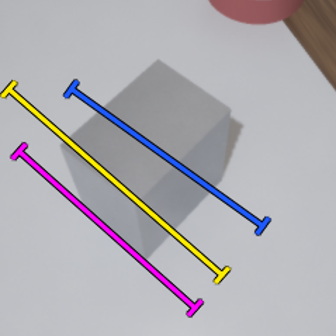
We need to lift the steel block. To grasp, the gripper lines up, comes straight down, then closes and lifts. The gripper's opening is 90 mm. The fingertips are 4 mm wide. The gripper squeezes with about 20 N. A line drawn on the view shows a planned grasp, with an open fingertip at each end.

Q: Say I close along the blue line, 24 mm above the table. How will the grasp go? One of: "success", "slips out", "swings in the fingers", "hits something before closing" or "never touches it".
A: success
